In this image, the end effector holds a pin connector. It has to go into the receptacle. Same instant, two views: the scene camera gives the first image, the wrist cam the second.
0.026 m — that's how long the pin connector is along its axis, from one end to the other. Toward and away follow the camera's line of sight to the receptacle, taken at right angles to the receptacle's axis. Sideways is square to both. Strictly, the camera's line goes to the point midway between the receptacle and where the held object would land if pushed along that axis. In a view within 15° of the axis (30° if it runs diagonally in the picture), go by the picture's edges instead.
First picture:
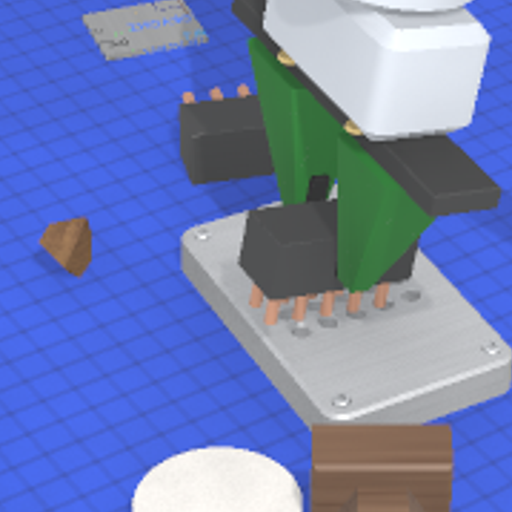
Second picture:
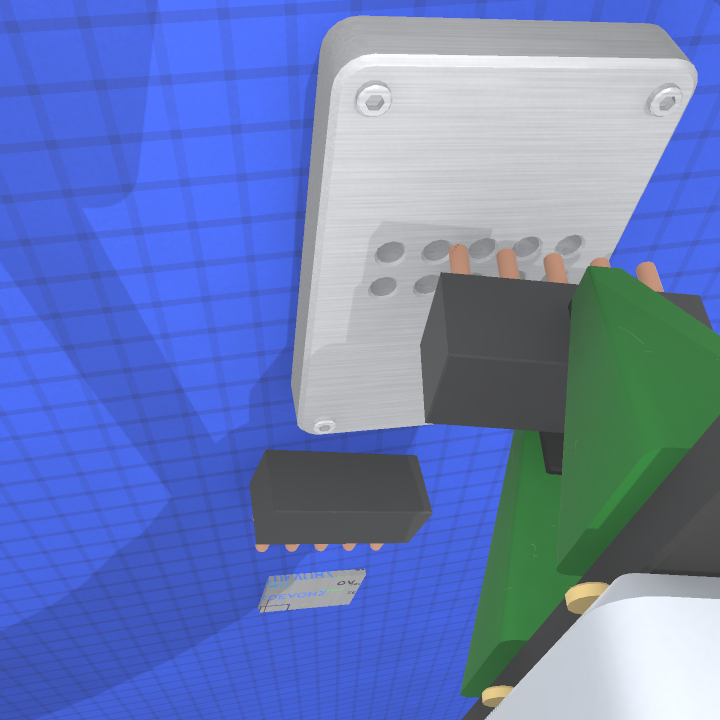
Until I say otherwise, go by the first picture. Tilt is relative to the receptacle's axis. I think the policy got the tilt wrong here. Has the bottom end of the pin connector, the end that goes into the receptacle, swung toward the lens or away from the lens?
toward
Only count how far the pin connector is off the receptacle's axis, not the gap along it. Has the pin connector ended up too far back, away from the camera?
No
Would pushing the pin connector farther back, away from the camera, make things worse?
No
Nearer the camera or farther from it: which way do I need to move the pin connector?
Farther from it.
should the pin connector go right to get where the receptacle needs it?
yes
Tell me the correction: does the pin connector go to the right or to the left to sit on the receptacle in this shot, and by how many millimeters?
To the right, 8 millimeters
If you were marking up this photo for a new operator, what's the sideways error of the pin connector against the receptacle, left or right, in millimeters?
Left, 8 mm
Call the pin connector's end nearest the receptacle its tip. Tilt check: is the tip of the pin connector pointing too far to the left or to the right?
left
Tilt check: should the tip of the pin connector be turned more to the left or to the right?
right
